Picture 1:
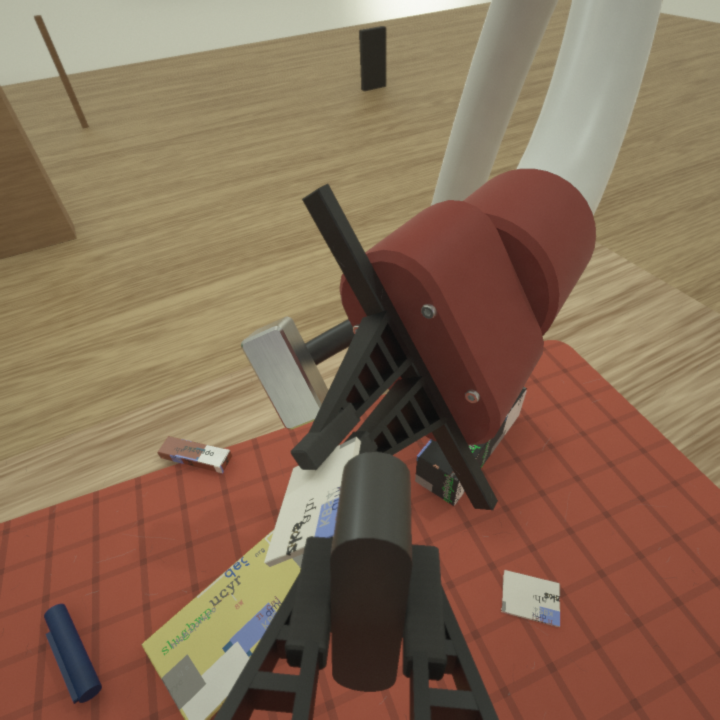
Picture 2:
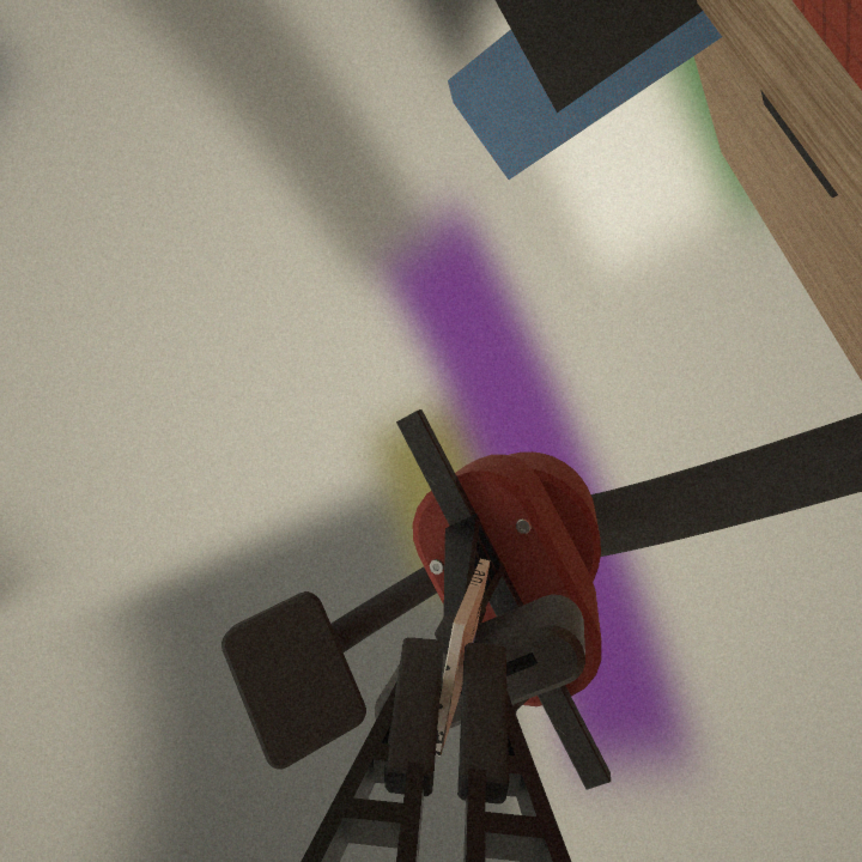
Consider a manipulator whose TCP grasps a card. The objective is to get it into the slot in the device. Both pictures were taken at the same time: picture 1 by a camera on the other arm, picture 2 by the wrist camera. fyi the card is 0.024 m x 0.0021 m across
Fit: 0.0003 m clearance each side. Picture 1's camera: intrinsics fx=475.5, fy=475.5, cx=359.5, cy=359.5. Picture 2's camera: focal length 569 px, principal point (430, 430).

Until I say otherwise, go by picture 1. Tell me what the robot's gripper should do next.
Swing the card's tail end 2 deg to the left, pivoting on its leading end. Roll it 51 deg clockwise, as seen from its tail end. Shift the card 14.0 mm to the right and 6.6 mm nearer to the camera. Then guide it straight in.
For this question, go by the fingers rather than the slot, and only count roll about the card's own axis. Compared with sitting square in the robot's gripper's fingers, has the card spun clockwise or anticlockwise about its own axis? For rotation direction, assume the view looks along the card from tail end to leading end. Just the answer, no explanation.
clockwise
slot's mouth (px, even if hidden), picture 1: (364, 543)
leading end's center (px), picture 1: (303, 551)
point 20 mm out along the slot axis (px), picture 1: (370, 477)
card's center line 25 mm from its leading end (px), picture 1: (321, 472)
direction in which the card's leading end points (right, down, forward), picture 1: [-0.11, 0.54, -0.83]
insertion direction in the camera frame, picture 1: [-0.07, 0.54, -0.84]
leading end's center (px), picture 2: (475, 610)
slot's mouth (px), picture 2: (485, 678)
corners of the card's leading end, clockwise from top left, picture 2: (480, 558), (490, 560), (470, 662), (461, 659)
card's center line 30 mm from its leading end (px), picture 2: (449, 684)
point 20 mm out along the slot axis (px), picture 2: (469, 730)
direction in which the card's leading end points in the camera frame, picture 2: [0.22, -0.11, 0.97]
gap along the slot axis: 0.5 mm
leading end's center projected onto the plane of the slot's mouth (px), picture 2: (475, 610)
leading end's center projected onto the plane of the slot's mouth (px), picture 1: (302, 552)
